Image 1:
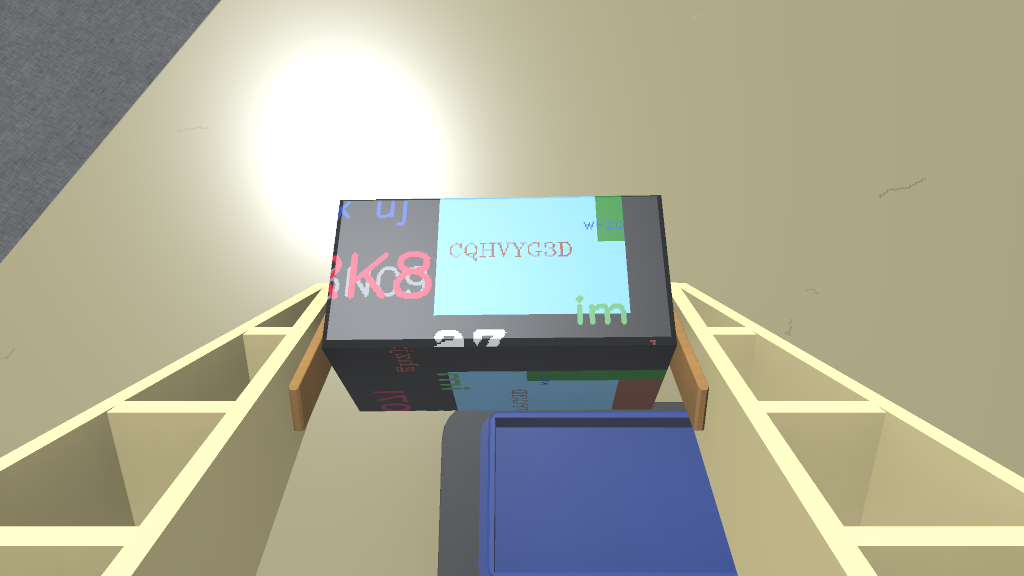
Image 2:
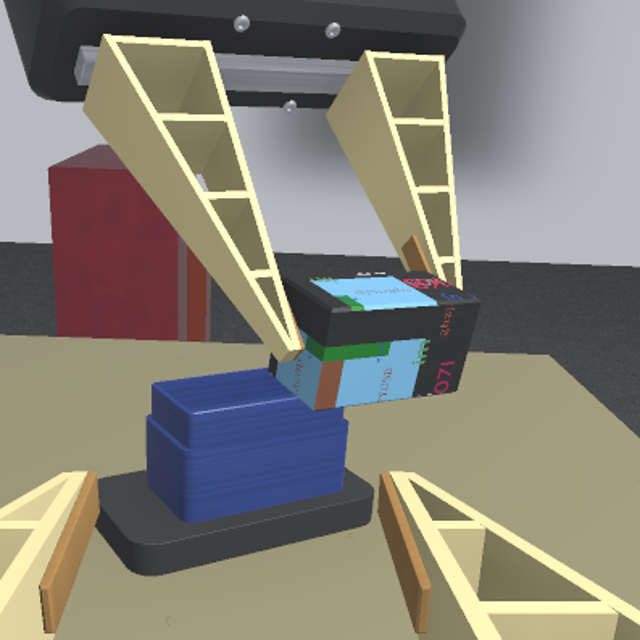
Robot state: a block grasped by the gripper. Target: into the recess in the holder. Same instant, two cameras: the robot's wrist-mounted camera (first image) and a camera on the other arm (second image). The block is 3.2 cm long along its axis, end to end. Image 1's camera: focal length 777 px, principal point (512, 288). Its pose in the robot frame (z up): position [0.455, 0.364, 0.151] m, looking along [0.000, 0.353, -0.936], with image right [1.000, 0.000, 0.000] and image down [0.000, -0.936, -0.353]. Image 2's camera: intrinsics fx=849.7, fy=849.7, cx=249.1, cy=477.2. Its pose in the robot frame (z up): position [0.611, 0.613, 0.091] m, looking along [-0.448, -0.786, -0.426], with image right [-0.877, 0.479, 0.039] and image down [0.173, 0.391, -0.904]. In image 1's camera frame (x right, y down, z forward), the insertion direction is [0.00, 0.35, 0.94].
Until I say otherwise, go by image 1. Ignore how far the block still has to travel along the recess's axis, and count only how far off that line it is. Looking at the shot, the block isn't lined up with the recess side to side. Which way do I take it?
Right

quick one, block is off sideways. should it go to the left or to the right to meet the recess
to the right

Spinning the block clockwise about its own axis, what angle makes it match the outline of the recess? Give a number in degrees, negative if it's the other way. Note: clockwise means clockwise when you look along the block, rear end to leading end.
0

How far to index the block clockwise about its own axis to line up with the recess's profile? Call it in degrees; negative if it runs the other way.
0

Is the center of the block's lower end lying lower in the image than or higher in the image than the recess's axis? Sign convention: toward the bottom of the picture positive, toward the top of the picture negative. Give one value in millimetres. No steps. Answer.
-27.4

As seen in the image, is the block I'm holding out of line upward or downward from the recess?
upward

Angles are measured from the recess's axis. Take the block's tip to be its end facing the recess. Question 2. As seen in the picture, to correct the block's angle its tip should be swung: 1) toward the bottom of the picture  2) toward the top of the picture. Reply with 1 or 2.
2

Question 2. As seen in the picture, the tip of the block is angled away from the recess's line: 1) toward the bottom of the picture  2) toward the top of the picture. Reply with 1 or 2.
1

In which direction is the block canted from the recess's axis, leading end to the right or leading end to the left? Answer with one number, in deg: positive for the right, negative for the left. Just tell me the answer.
2
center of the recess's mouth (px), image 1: (640, 492)
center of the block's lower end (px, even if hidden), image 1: (505, 344)
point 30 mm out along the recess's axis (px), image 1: (670, 471)
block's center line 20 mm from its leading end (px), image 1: (501, 298)
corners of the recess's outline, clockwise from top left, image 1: (495, 417), (777, 417), (796, 572), (493, 572)
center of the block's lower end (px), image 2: (362, 383)
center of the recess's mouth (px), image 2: (249, 386)
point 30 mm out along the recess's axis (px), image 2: (252, 295)
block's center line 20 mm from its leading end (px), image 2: (375, 324)
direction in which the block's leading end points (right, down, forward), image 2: [-0.12, 0.85, 0.51]
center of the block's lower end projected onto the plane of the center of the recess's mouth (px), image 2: (360, 402)
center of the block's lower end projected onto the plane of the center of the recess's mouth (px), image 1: (505, 353)
